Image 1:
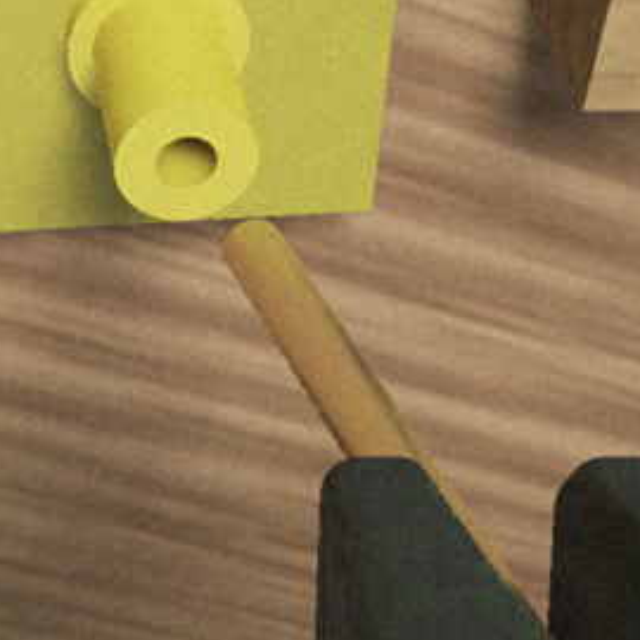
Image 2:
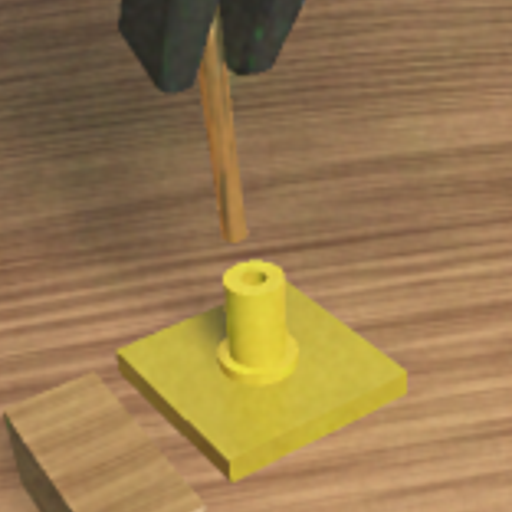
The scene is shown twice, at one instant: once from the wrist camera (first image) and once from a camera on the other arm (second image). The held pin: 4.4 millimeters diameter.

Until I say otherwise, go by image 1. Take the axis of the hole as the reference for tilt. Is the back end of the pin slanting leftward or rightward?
It slants rightward.
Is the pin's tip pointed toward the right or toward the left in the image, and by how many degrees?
Toward the left, 10°
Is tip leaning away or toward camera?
away
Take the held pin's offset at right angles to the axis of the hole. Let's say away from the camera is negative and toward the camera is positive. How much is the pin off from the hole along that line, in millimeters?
-1.1 mm
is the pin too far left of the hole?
no
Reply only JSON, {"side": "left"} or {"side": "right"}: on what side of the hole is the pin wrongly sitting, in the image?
{"side": "right"}
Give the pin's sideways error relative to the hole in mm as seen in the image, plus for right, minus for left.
+3.1 mm
